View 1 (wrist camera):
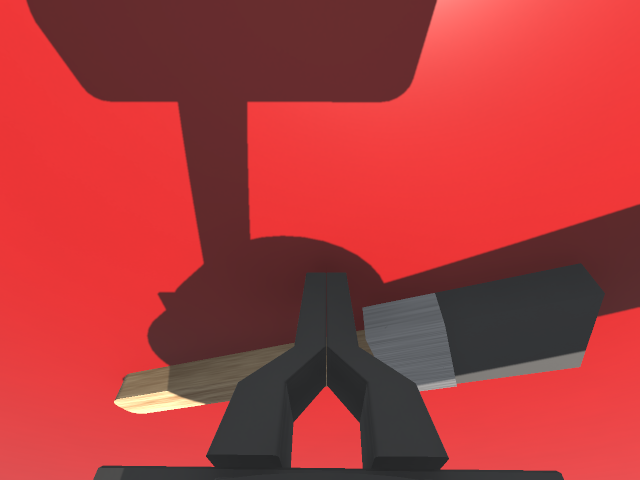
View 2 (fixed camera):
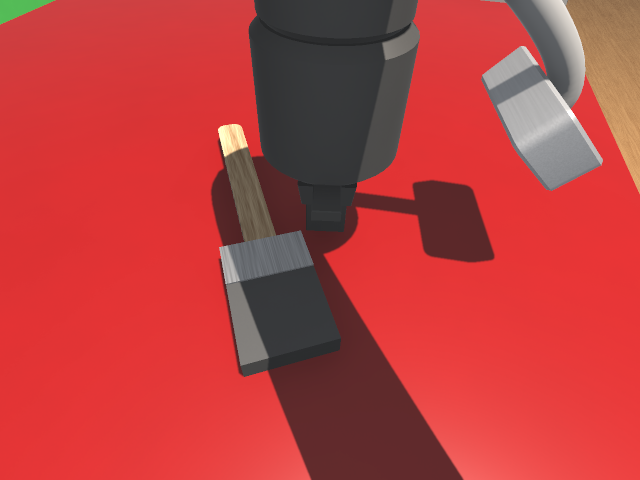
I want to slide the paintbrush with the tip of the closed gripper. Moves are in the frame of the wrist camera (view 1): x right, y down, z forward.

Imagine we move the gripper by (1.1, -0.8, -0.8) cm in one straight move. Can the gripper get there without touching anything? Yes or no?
Yes

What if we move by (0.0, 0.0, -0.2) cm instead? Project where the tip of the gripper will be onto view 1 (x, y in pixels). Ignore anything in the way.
(326, 297)
